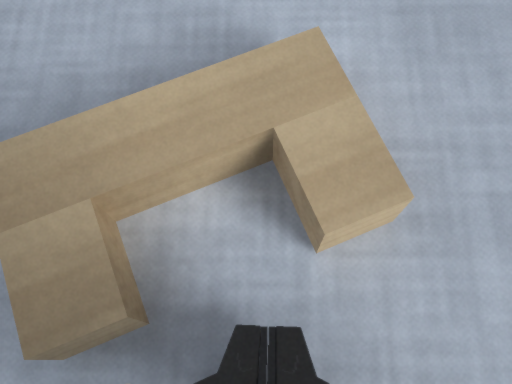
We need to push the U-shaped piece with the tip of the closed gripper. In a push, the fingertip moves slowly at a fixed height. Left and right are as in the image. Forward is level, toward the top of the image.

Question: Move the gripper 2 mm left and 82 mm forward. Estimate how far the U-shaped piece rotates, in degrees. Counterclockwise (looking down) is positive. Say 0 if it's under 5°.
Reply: 42

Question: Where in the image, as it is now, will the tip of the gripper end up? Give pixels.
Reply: (258, 46)

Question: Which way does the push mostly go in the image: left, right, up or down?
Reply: up

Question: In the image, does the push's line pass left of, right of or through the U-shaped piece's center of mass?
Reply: Right of it
